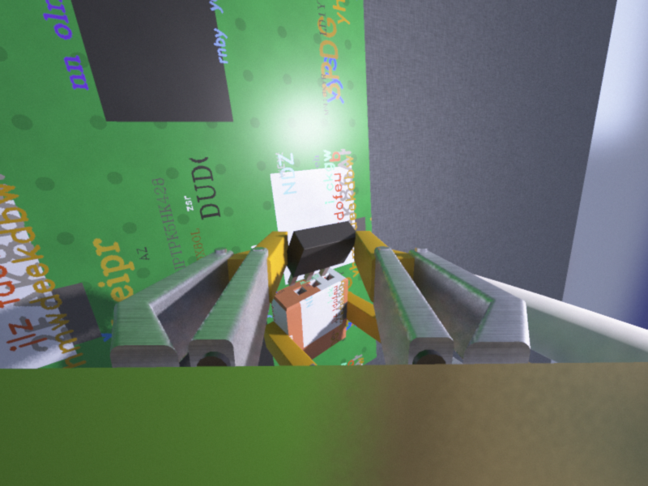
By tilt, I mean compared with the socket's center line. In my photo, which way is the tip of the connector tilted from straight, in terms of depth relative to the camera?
Away from the camera
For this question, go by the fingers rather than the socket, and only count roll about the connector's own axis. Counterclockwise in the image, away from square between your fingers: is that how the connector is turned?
Yes
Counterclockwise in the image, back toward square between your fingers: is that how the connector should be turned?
No
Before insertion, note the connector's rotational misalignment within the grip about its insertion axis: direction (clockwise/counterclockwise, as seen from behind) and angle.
Counterclockwise, 29°
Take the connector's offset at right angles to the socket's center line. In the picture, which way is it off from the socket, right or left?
left
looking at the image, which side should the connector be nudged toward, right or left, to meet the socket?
right
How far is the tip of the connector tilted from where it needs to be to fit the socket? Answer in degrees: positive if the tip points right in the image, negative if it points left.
-17°
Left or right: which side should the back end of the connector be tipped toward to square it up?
Left
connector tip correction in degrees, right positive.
17
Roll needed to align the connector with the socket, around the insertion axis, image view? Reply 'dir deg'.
ccw 6
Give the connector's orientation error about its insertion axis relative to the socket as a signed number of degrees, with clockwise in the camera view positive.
6°
